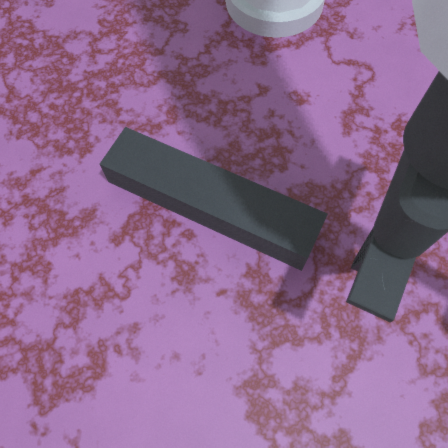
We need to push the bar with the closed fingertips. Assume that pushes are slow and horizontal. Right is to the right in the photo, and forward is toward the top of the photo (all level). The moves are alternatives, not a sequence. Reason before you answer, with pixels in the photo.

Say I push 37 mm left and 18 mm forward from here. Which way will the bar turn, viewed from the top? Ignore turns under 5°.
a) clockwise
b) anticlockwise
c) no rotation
Center of mass: (211, 196)
Path: (356, 264) to (299, 239)
The line of the push goes through the center of mass.
That leaves almost no lever to turn it.
Answer: c

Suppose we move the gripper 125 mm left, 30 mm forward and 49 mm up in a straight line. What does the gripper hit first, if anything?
Path of the gripper's tip: (356, 264) to (166, 192)
Height above the table: 7 mm to 56 mm
After 33 mm, a finger hits the bar at (315, 240).
Answer: The bar

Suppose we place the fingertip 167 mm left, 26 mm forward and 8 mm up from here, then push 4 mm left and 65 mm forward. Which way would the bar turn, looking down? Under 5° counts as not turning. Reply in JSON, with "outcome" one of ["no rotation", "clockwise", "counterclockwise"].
Center of mass: (211, 196)
Path: (112, 225) to (115, 144)
Looking along the push, its line passes 69 mm left of the center of mass.
Pushing on the left turns it clockwise.
Answer: {"outcome": "clockwise"}

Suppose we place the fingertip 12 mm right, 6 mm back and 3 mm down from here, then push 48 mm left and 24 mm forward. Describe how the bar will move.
Center of mass: (211, 196)
Path: (374, 275) to (301, 242)
The line of the push goes through the center of mass.
That leaves almost no lever to turn it.
Answer: It slides along with almost no turn.

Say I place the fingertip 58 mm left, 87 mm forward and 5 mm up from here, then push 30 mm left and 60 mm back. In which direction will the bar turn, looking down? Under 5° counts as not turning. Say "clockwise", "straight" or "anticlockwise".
Center of mass: (211, 196)
Path: (266, 152) to (227, 226)
Looking along the push, its line passes 20 mm left of the center of mass.
Pushing on the left turns it clockwise.
Answer: clockwise
